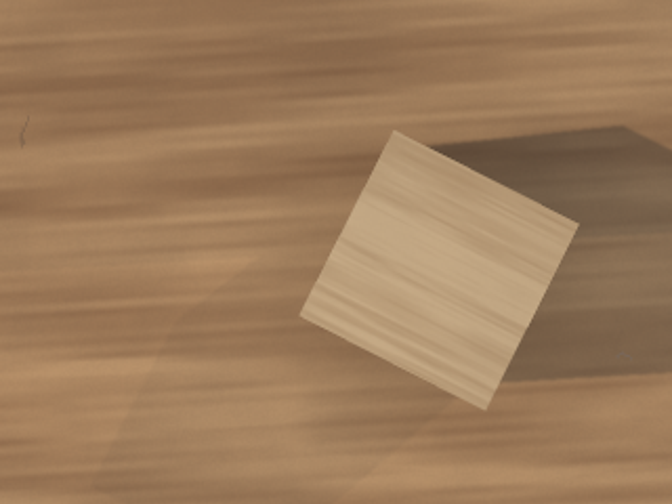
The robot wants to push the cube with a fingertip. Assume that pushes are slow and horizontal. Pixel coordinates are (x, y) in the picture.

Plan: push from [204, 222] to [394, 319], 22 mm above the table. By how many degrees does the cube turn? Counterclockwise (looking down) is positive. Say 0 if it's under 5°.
57
